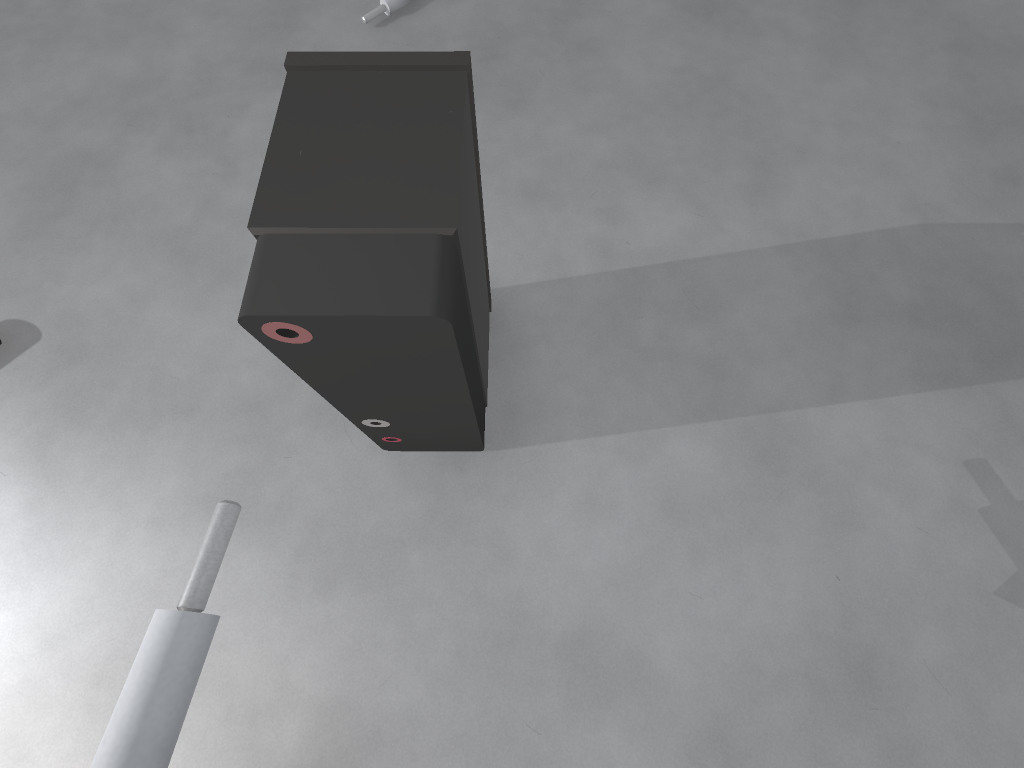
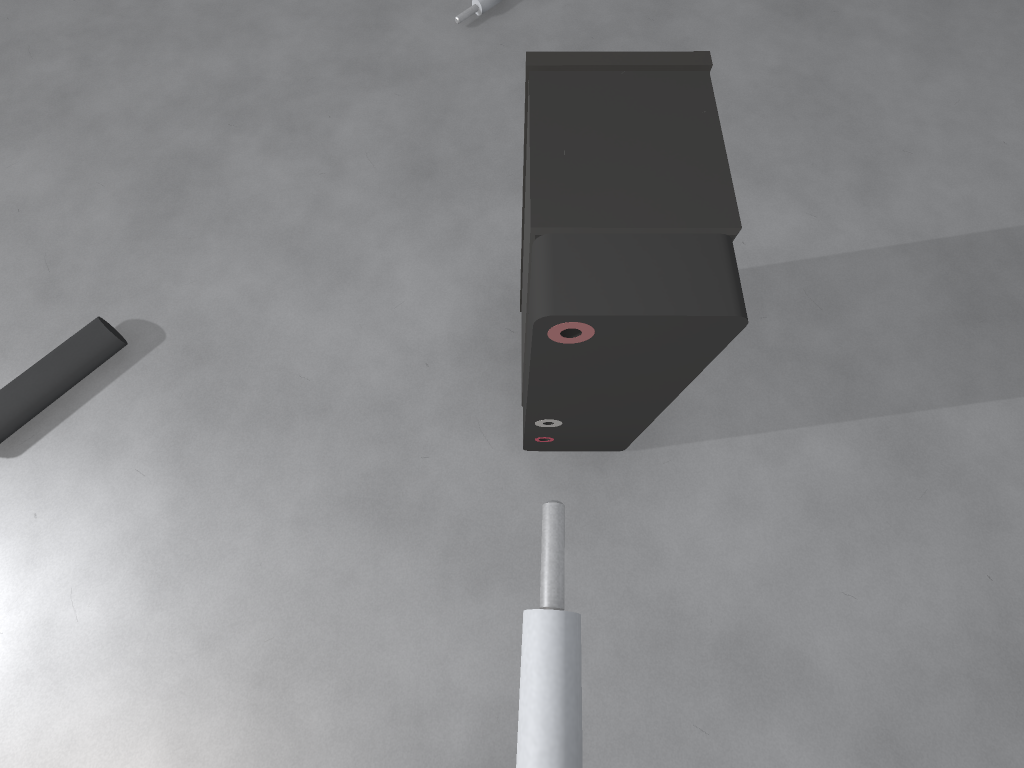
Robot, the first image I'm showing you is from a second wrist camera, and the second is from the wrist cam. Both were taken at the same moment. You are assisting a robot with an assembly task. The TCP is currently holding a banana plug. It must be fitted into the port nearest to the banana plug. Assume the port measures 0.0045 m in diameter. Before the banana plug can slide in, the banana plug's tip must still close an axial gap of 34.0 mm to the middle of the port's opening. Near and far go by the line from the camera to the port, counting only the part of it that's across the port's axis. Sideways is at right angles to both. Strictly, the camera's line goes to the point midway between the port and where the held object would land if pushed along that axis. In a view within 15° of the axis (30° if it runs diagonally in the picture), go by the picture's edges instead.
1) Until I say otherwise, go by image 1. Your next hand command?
Tilt the banana plug's back end 8° right and 8° away from the camera, pivoting on its leading end. Move the banana plug 3.6 mm right and 2.5 mm toward the camera. Then guide it straight in.
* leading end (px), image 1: (230, 502)
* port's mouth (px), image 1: (287, 333)
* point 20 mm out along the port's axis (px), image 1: (268, 427)
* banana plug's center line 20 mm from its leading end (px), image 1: (183, 626)
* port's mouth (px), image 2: (570, 333)
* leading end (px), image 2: (553, 502)
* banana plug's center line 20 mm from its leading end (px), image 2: (551, 626)
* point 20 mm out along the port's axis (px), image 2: (575, 427)
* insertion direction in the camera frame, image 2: [0.01, -0.93, 0.36]
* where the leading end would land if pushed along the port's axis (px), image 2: (549, 334)
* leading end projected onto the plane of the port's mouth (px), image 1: (267, 334)
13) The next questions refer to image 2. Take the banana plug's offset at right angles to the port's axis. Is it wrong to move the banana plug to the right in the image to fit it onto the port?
No
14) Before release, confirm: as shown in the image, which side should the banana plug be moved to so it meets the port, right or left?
Right
